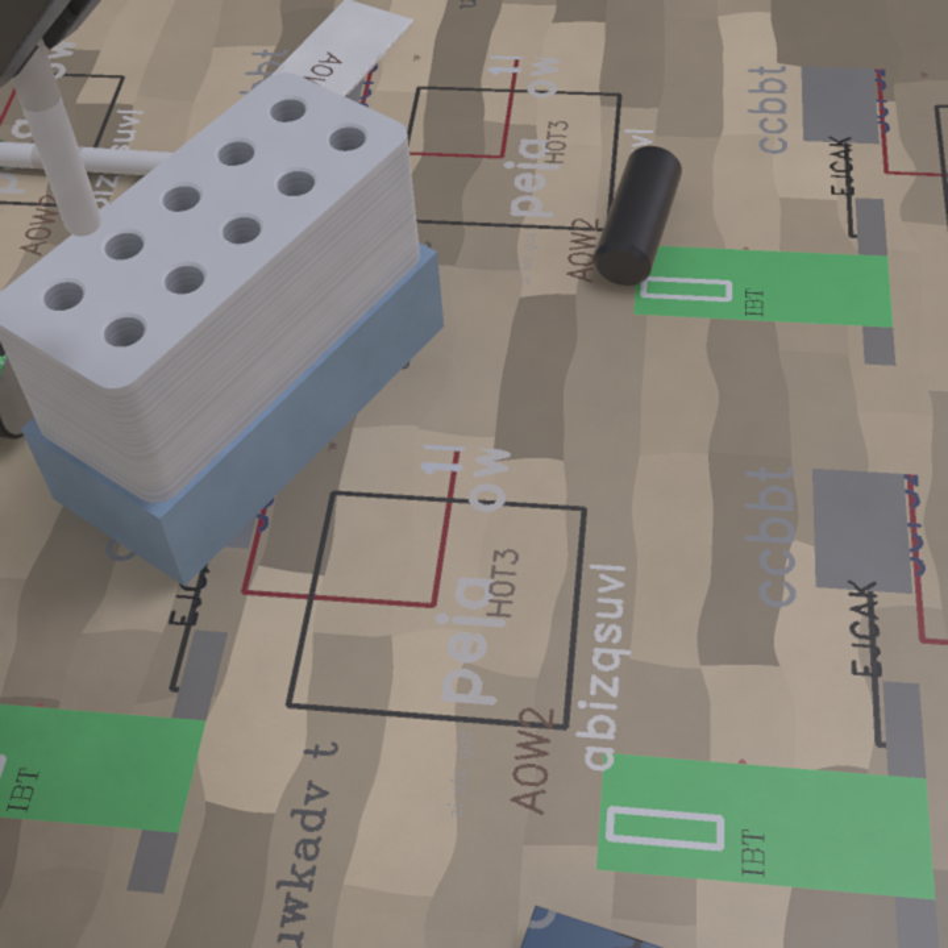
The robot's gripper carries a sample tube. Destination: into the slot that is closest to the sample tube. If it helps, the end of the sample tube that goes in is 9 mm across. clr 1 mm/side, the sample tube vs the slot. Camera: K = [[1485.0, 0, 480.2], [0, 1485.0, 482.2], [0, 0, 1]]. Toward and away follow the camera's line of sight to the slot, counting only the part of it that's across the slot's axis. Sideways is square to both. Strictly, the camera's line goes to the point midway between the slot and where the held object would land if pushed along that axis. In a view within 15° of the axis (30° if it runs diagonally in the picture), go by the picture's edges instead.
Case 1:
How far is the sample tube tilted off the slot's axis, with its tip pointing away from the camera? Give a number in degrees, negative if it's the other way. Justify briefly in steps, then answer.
If it were straight, the sample tube would be seen about 49° from end-on
It's seen about 49° from end-on
Its top leans 49 - 49 = 0°
Answer: 0

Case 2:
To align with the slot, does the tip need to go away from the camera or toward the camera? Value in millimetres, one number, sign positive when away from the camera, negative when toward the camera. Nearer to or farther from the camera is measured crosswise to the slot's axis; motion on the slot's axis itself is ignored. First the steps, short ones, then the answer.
Tip at (84, 224), slot at (123, 329)
Gap along the axis ≈ 38.7 mm
Pushed straight in, it lands at (121, 331)
Its miss has a component of 1.3 px toward the camera
Scale that way ≈ 2.67 px/mm
Offset = 1.3 / 2.67 = 0.5 mm
Answer: 0.5

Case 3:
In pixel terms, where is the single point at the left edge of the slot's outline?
(103, 336)

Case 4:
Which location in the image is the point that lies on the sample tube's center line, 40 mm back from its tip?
(38, 93)

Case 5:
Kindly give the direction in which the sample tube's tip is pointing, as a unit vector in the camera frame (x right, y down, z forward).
[0.04, 0.60, 0.80]

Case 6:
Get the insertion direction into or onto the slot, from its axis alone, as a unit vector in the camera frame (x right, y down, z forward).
[0.04, 0.60, 0.80]

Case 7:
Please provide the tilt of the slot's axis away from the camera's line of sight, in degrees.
45 degrees

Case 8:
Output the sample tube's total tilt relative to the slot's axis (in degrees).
0 degrees

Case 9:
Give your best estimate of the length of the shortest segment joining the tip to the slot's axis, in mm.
0.9 mm
